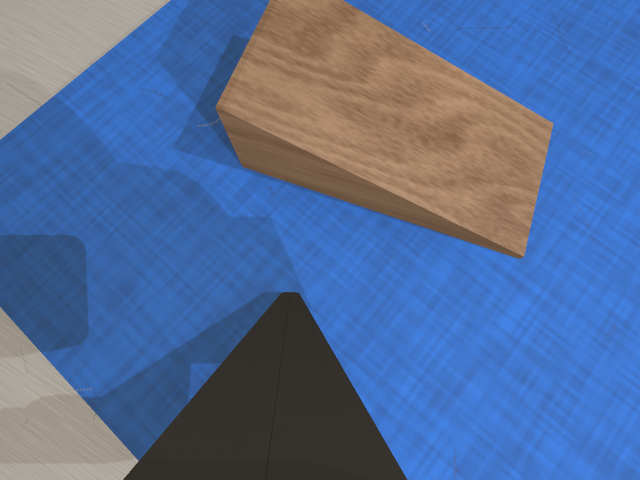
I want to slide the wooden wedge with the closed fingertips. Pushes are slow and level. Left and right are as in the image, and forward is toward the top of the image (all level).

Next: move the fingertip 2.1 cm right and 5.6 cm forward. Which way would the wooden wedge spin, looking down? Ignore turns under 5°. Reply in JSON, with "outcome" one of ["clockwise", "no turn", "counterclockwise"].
{"outcome": "no turn"}

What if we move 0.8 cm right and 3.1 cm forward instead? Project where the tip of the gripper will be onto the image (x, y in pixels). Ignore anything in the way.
[317, 199]

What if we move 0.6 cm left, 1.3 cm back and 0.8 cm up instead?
[263, 343]

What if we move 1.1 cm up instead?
[287, 293]
